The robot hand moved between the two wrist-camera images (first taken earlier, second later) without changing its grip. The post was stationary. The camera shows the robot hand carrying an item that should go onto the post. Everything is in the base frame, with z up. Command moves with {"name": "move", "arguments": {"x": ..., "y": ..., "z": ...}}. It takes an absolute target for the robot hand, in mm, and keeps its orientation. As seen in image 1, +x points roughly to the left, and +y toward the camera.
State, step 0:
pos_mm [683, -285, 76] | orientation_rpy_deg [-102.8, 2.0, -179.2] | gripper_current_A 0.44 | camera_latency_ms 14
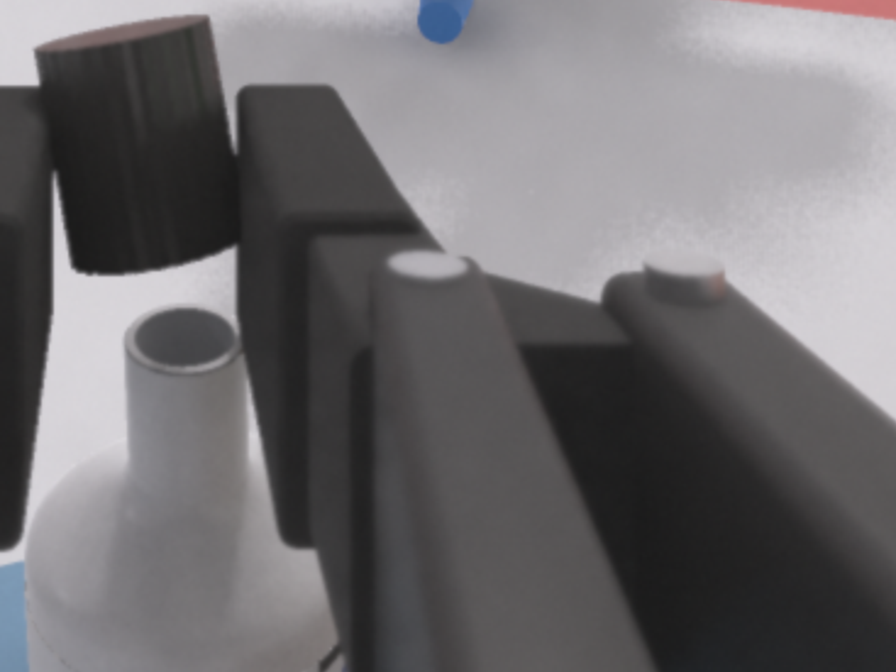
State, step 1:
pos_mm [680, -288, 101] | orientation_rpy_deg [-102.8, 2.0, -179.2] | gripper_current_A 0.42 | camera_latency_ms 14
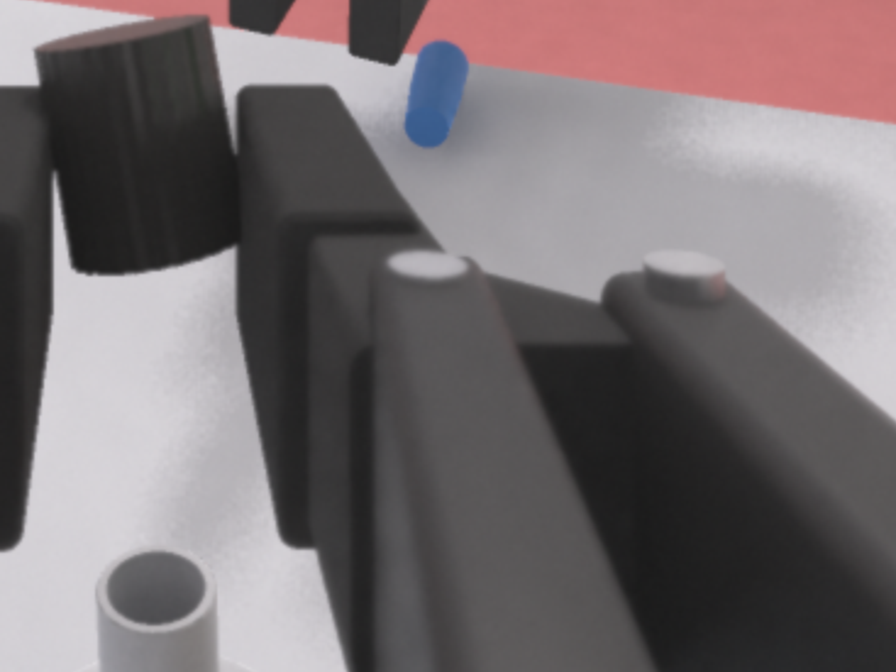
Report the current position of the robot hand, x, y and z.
[680, -288, 101]
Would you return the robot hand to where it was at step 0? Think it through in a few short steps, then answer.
Now at [680, -288, 101]
Move by [3, 3, -25]
x: 680 + 3 = 683
y: -288 + 3 = -285
z: 101 - 25 = 76
=> {"name": "move", "arguments": {"x": 683, "y": -285, "z": 76}}
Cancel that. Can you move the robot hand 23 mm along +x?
{"name": "move", "arguments": {"x": 703, "y": -288, "z": 101}}
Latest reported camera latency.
14 ms
